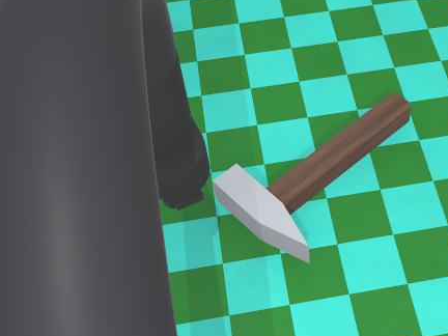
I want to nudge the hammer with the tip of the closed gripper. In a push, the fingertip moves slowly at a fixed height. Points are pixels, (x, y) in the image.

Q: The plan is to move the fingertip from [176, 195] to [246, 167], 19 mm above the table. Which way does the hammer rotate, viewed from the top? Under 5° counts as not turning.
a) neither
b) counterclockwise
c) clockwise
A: c
